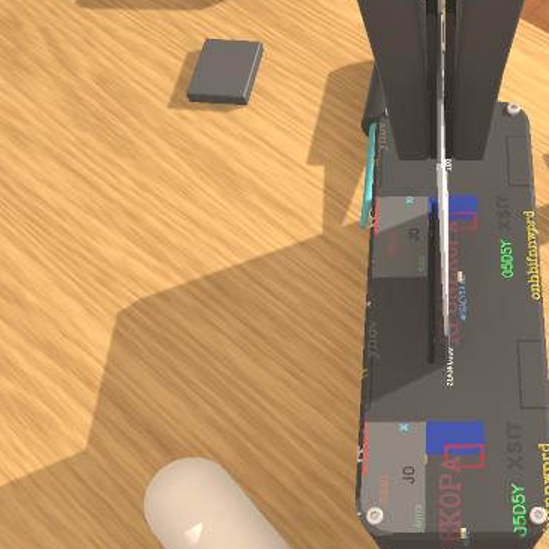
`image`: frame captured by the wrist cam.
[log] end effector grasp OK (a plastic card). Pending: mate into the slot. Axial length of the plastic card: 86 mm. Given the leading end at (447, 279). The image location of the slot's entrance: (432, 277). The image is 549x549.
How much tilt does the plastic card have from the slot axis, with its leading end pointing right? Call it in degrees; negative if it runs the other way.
0
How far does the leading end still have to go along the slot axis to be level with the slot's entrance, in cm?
0.02 cm
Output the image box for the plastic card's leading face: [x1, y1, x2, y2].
[445, 208, 449, 359]
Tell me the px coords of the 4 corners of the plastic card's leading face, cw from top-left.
(445, 208), (448, 208), (449, 359), (445, 359)
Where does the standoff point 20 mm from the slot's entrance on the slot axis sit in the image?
(430, 240)
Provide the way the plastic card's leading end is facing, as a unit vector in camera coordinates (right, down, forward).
[0.02, 0.43, 0.90]
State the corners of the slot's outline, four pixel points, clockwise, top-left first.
(430, 205), (435, 205), (434, 358), (429, 358)
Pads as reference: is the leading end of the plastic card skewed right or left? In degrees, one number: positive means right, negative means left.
+1
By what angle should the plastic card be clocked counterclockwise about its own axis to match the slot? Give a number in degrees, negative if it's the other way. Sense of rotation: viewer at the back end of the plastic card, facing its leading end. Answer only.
0
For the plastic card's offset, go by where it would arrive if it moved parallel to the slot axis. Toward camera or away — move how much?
1.0 mm away from the camera.
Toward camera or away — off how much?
1.0 mm toward the camera.
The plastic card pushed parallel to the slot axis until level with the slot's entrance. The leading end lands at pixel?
(447, 280)
